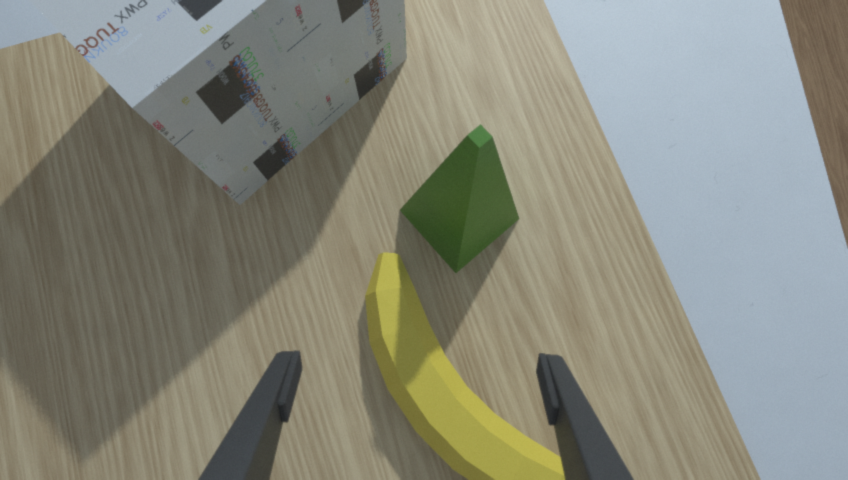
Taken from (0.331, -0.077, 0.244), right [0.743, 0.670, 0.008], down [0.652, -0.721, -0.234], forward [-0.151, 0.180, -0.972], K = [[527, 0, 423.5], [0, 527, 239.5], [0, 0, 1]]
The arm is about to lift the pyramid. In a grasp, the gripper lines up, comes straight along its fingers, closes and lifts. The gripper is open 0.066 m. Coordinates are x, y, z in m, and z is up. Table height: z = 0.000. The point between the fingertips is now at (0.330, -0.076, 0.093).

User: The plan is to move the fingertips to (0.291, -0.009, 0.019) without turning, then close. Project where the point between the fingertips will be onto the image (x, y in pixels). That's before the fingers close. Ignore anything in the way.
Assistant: (454, 191)

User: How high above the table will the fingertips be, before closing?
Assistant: 0.019 m

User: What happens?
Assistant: It's held firmly, and lifts cleanly.
